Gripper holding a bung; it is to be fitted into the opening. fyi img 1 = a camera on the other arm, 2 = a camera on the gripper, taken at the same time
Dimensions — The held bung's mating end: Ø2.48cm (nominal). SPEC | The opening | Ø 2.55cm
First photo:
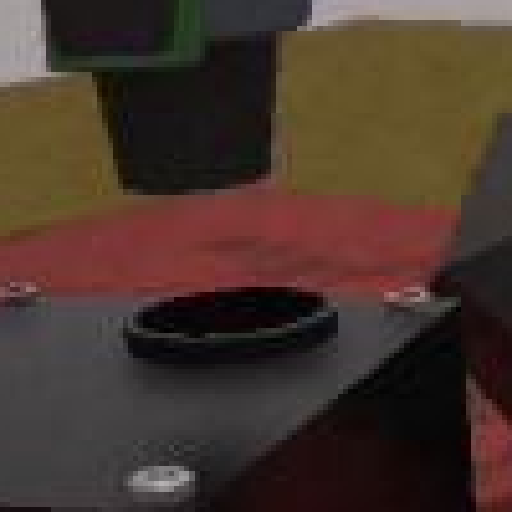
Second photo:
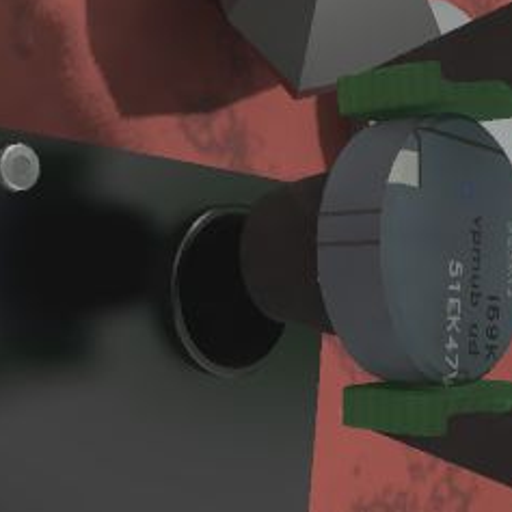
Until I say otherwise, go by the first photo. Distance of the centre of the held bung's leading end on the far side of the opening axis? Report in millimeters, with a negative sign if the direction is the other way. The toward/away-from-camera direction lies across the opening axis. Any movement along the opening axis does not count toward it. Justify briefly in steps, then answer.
The first photo: leading end at [195, 179], opening at [230, 310]
The second photo: leading end at [288, 254], opening at [238, 290]
Let g be the gap along the axis, d the offset away from the first photo's camera, and s the offset to the right in the first photo
s ≈ -3.2 mm
In the first photo it looks 17.9 mm out along the axis: 0.97 g + 0.24 d = 17.9
In the second photo it looks -5.5 mm across the axis (down is positive): -0.92 d - 0.4 s = -5.5
Solving: g = 16.6 mm, d = 7.4 mm
=> 7.4
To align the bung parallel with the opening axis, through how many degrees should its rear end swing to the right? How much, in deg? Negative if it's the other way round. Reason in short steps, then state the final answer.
Leading end at [195, 179]
10 mm back along its center line: [189, 106]
If it were straight, that would be at [189, 106]
The difference has a component of 0.3 px to the right
At about 7.49 px/mm, that's 0.3 / 7.49 = 0.0 mm
Its rear end leans asin(0.0 / 10) = 0° that way
=> 0
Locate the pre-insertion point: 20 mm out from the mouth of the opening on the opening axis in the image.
[218, 162]
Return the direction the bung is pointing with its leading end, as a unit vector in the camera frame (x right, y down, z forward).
[0.07, 0.99, 0.09]
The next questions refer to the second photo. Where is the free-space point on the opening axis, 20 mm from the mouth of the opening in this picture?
[331, 292]
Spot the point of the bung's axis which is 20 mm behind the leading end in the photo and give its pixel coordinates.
[396, 251]
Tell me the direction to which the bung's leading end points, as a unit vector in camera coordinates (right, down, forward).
[-0.56, 0.01, 0.83]
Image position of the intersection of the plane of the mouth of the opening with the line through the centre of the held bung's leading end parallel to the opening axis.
[212, 255]
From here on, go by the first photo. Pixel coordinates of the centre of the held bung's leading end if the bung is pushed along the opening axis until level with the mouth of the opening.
[205, 300]
